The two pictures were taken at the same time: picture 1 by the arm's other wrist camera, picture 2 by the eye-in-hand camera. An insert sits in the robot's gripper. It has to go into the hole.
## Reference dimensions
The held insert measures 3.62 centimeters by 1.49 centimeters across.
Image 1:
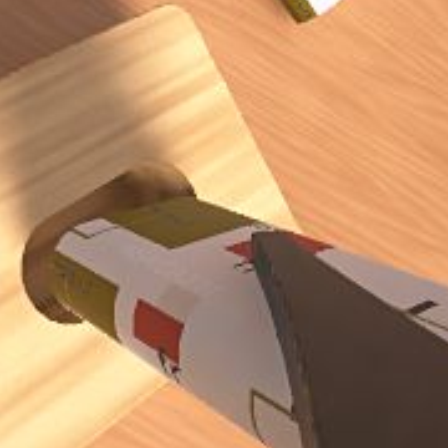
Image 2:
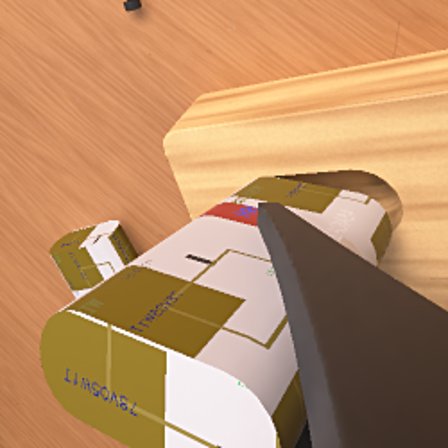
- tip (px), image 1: [136, 250]
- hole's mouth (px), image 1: [116, 237]
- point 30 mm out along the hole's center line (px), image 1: [201, 231]
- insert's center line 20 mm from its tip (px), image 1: [209, 286]
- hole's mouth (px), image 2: [318, 205]
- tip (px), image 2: [312, 214]
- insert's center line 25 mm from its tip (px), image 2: [280, 248]
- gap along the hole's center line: 7.1 mm
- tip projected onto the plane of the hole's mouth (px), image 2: [318, 197]
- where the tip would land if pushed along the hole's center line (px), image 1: [119, 251]
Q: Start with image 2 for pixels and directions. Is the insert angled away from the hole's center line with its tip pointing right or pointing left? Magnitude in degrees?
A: right, 9°
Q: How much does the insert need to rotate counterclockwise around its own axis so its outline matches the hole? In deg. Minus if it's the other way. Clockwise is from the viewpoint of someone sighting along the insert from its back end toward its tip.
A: +15
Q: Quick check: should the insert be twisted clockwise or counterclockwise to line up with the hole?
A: counterclockwise
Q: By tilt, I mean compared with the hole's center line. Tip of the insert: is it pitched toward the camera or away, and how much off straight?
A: Away, 16°
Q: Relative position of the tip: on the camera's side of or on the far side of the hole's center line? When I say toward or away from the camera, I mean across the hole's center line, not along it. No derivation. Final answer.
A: camera's side
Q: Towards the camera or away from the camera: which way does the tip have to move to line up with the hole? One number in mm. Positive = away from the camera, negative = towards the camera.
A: +2.4
